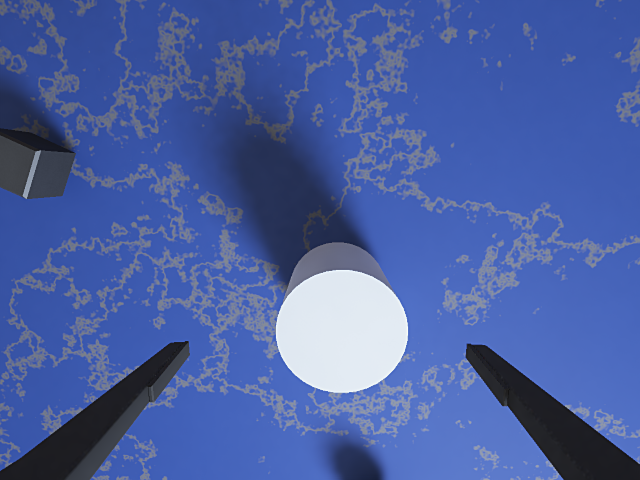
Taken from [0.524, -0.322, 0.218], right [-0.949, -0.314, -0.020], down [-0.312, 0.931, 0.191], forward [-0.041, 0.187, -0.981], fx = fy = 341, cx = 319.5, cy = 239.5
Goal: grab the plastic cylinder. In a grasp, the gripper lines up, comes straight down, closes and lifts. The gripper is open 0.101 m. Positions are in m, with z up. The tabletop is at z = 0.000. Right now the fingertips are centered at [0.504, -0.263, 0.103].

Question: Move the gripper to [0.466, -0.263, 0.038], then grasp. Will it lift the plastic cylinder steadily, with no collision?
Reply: No

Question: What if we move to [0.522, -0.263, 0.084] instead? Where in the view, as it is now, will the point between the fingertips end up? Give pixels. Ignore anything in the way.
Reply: [285, 313]

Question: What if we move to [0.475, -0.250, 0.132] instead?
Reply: [404, 465]

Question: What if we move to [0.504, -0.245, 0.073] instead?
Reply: [314, 348]

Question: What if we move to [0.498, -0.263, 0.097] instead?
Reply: [341, 345]

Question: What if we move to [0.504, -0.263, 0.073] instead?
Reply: [326, 315]

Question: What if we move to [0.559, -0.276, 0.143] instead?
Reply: [124, 313]

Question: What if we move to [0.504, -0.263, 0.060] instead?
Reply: [326, 304]

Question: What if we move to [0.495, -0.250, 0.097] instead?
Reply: [337, 376]
